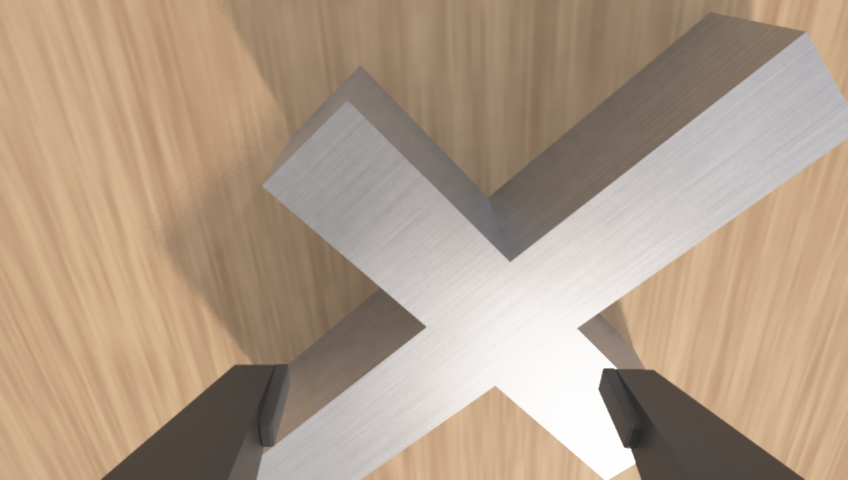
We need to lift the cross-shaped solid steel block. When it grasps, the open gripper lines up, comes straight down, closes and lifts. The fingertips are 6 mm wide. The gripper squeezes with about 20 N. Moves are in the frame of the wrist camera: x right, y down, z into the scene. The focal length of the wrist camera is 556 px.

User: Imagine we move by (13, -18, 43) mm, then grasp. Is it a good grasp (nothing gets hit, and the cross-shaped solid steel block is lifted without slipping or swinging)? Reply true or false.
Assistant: true

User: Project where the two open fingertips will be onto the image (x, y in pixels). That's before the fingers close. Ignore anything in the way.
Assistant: (377, 267) and (597, 271)

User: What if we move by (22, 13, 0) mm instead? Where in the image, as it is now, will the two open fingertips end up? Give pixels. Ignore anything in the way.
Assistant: (409, 444) and (716, 446)

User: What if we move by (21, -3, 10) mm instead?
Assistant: (403, 348) and (684, 352)
